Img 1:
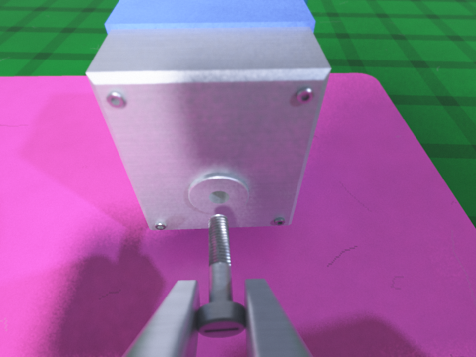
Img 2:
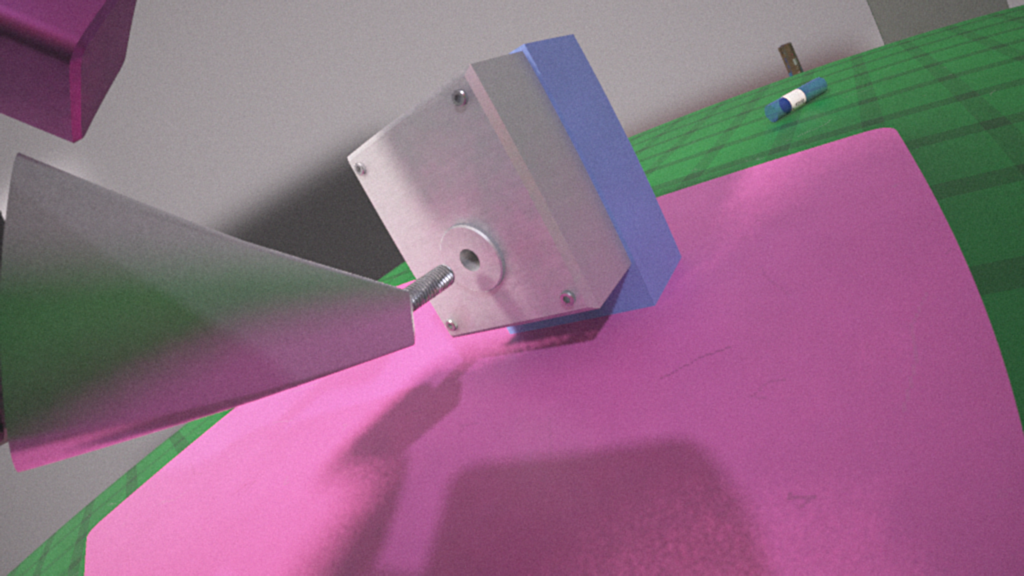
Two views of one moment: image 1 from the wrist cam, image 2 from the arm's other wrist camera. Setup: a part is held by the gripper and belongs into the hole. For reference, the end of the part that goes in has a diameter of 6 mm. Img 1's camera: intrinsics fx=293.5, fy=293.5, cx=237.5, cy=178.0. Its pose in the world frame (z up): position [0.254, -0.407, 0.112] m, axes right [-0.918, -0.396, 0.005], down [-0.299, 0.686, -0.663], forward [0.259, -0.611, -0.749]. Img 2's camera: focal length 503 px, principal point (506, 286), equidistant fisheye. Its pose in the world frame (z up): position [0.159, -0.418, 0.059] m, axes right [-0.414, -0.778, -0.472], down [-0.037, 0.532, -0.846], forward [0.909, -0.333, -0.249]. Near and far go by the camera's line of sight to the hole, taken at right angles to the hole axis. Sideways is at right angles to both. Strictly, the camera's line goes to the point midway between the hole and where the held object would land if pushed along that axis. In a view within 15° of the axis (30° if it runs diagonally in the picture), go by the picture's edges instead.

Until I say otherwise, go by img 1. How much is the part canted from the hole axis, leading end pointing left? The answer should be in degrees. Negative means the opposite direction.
1
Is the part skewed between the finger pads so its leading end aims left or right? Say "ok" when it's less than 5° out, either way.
ok
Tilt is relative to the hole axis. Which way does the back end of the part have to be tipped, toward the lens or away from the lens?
Away from the lens
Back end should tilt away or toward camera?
away
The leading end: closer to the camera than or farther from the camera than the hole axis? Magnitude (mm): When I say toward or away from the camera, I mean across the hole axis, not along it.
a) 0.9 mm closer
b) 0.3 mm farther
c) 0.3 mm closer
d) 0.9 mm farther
a
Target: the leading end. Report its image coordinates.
(218, 219)
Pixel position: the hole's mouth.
(219, 197)
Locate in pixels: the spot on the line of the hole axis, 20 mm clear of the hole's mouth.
(219, 254)
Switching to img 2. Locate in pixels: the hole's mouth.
(469, 260)
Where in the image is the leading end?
(446, 274)
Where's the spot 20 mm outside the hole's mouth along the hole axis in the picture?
(420, 299)
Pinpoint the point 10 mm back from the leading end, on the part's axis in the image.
(420, 292)
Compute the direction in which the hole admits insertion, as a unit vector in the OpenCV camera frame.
[0.52, -0.50, 0.70]
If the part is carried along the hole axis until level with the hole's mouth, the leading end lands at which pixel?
(467, 257)
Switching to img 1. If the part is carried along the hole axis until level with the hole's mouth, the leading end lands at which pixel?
(218, 195)
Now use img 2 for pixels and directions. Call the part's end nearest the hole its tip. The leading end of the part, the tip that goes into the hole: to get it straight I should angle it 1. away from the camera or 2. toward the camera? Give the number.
2
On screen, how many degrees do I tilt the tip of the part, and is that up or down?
3°, up
